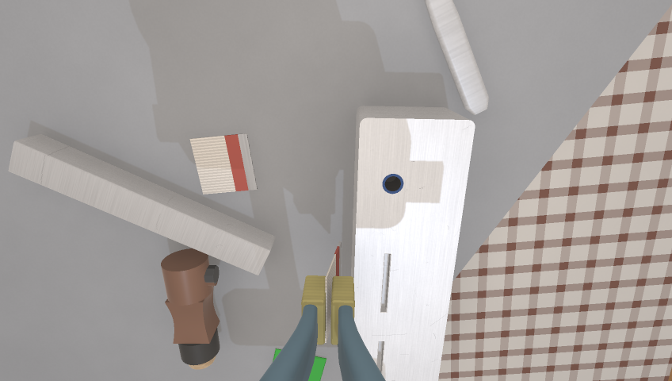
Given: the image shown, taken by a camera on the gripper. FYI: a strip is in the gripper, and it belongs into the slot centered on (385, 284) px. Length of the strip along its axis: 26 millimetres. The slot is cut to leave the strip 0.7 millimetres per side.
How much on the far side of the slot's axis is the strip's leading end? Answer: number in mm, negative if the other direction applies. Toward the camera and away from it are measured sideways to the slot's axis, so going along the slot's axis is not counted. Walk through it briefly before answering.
Leading end at (339, 270), slot at (385, 284)
Gap along the axis ≈ 0.4 mm
Pushed straight in, it lands at (339, 270)
Its miss has a component of 17.4 px towards the camera
Scale that way ≈ 2.12 px/mm
Offset = 17.4 / 2.12 = 8.2 mm
Answer: -8.2
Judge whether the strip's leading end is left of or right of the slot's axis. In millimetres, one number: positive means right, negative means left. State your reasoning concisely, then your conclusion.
Leading end at (339, 270), slot at (385, 284)
Gap along the axis ≈ 0.4 mm
Pushed straight in, it lands at (339, 270)
Its miss has a component of 44.5 px left
Scale that way ≈ 2.47 px/mm
Offset = 44.5 / 2.47 = 18.0 mm
Answer: -18.0
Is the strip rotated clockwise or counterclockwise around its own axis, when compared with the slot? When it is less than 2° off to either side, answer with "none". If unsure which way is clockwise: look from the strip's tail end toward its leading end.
none
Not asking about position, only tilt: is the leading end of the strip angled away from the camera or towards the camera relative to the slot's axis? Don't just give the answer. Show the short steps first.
Leading end at (339, 270)
20 mm back along its center line: (329, 301)
If it were straight, that would be at (339, 302)
The difference has a component of 1.6 px towards the camera
At about 2.39 px/mm, that's 1.6 / 2.39 = 0.7 mm
Its tail end leans asin(0.7 / 20) = 2° that way, so its leading end points away from the camera
Answer: Away
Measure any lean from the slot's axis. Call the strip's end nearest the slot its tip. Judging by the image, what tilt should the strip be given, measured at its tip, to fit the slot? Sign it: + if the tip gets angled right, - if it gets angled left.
-10°
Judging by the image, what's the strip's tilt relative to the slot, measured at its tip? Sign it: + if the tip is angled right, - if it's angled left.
10°
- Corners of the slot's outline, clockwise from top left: (385, 254), (390, 254), (386, 312), (381, 312)
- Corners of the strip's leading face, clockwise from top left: (339, 241), (341, 242), (340, 298), (338, 298)
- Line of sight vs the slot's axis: 35°
